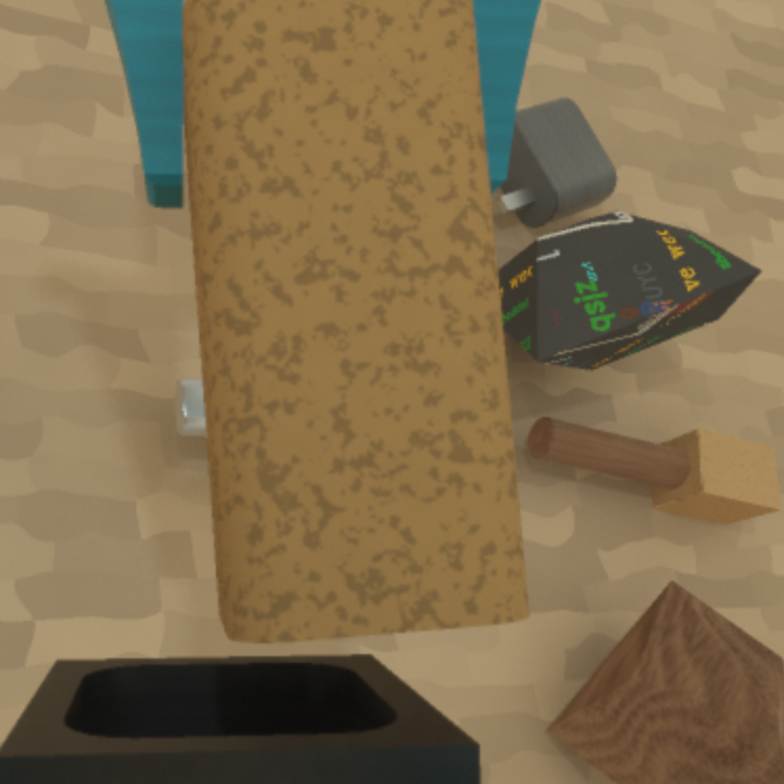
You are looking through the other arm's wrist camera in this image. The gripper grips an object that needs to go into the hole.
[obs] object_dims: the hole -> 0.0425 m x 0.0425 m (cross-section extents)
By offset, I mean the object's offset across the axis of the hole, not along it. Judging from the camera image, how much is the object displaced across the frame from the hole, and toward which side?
18.7 mm toward the right
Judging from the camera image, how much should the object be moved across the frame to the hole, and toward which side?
18.7 mm toward the left
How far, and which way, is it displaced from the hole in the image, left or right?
18.7 mm right
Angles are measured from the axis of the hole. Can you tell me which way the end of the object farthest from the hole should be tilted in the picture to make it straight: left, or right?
Right
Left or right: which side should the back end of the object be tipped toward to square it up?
Right
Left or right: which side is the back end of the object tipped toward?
Left
